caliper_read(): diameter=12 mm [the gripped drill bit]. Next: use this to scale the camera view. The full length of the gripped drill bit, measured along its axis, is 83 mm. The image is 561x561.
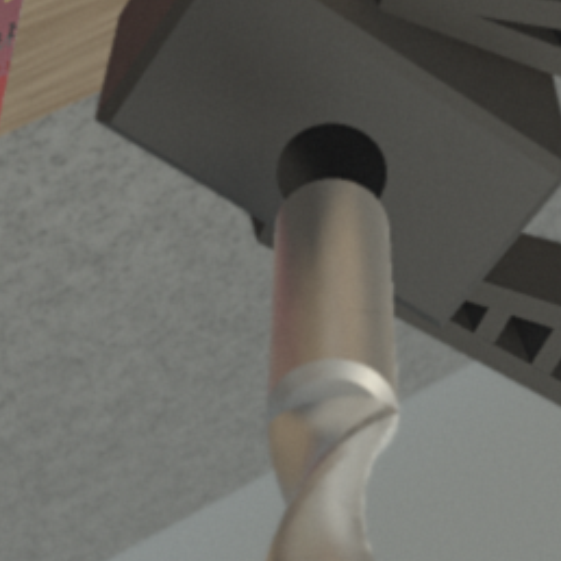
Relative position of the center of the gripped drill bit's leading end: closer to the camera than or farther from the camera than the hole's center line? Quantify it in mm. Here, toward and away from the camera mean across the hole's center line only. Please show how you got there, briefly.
Leading end at (331, 225), hole at (331, 173)
Gap along the axis ≈ 11.9 mm
Pushed straight in, it lands at (331, 174)
Its miss has a component of 0.4 px farther from the camera
Scale that way ≈ 8.19 px/mm
Offset = 0.4 / 8.19 = 0.0 mm
Final answer: 0.0 mm

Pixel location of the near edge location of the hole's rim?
(331, 122)

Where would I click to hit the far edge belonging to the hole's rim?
(331, 223)

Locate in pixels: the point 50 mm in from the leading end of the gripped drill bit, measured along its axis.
(332, 506)

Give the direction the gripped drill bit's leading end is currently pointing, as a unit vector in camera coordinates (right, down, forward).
[0.00, -0.56, 0.83]

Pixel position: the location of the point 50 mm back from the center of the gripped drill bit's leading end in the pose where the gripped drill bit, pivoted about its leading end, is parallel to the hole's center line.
(332, 506)

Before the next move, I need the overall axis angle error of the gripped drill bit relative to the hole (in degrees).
0°
